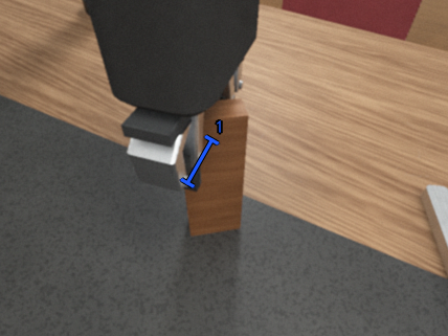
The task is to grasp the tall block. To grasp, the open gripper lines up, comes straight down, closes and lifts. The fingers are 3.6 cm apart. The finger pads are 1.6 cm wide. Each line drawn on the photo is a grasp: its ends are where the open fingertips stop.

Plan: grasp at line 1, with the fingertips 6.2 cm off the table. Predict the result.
It's held firmly, and lifts cleanly.
